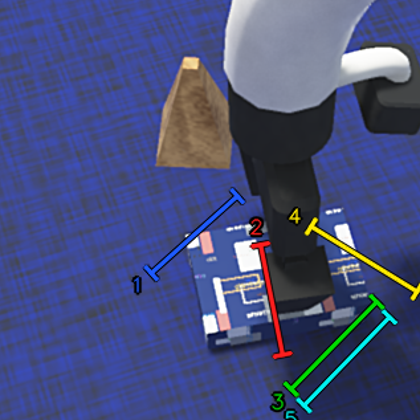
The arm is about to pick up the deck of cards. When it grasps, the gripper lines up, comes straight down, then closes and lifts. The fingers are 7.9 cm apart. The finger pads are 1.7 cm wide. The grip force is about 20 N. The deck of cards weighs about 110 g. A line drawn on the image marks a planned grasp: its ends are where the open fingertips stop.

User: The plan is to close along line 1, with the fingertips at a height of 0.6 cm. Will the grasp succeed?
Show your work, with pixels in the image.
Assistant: Open fingertips: [151, 273] and [237, 196]
Way in: clear.
The fingers overlap it by 1.4 cm from their tips.
They only catch its edge, so the first finger pushes it aside.
Answer: No
